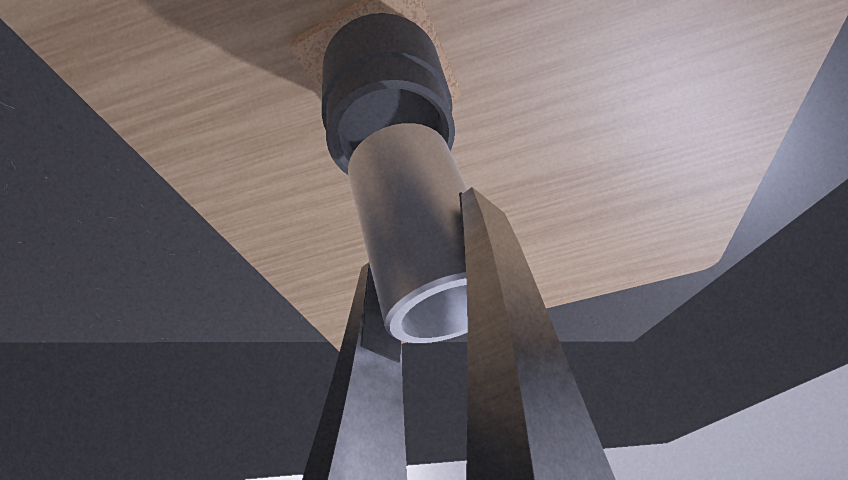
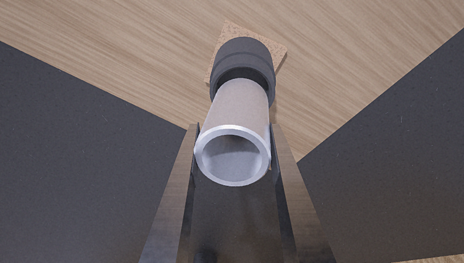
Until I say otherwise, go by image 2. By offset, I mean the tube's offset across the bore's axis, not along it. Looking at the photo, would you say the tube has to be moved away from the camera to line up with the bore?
Yes
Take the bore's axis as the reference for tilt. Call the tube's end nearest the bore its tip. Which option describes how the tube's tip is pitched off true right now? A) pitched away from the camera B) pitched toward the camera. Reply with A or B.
A
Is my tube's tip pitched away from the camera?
Yes.
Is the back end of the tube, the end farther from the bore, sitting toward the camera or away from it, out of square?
Toward the camera
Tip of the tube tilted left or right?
Right
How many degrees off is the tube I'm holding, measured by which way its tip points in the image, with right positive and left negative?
3°
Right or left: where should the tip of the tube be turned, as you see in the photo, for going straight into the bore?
left
